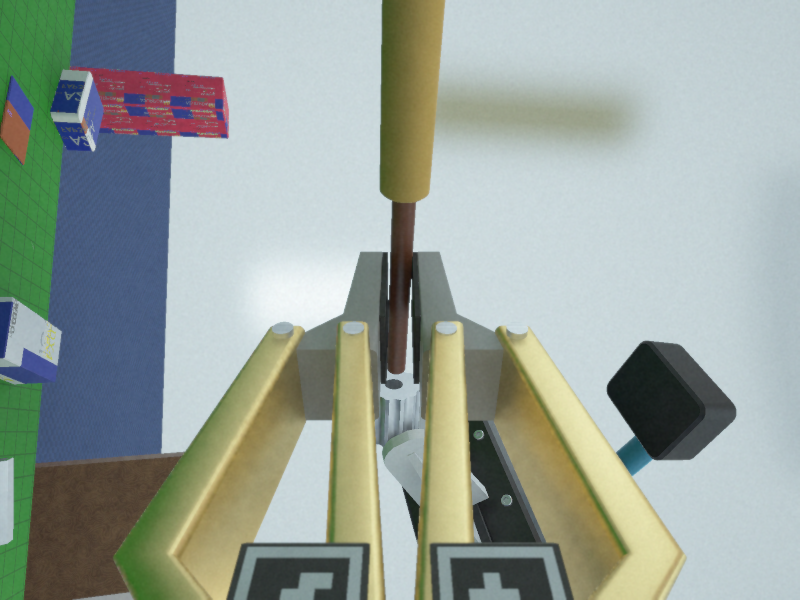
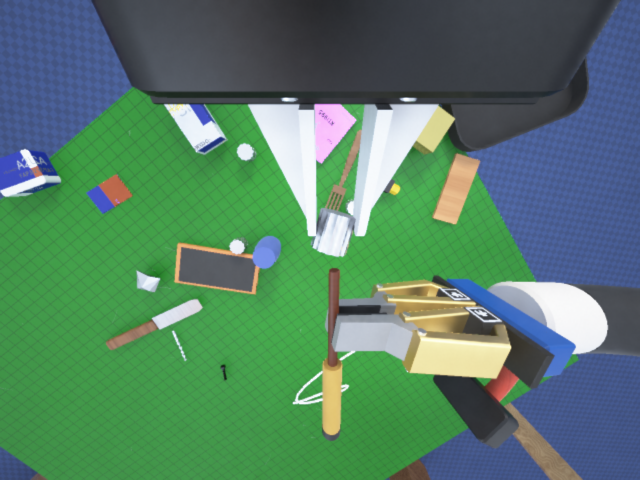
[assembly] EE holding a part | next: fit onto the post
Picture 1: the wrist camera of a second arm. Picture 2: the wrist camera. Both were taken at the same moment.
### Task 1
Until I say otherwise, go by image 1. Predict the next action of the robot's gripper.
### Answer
Tilt the part's tail end 16 degrees to the far side, pivoting on its leading end. Shift the part 0.001 m right and 0.004 m to the near side. Then slide it straight on.
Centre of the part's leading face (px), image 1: [393, 384]
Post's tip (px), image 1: [396, 368]
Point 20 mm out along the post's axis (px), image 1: [394, 405]
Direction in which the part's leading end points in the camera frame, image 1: [0.04, -0.91, -0.41]
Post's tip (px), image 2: [334, 269]
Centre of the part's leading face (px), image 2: [328, 249]
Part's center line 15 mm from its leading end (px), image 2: [335, 223]
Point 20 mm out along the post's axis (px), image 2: [335, 236]
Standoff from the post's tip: 0.013 m
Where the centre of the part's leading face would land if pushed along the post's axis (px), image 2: [327, 270]
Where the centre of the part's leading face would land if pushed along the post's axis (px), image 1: [394, 360]
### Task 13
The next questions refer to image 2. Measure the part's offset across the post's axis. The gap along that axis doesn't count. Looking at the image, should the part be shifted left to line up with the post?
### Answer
No
